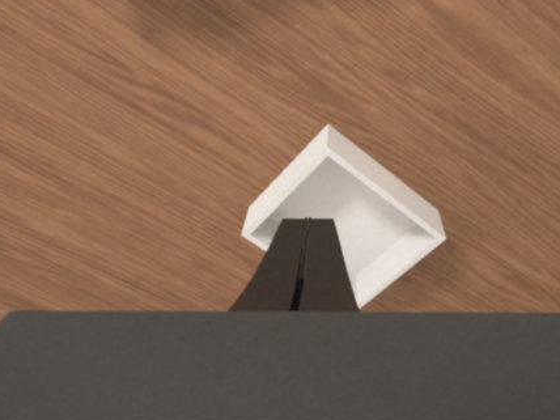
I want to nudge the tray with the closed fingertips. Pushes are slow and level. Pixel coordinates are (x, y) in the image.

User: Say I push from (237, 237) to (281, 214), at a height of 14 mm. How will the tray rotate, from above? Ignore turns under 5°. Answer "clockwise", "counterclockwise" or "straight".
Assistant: clockwise
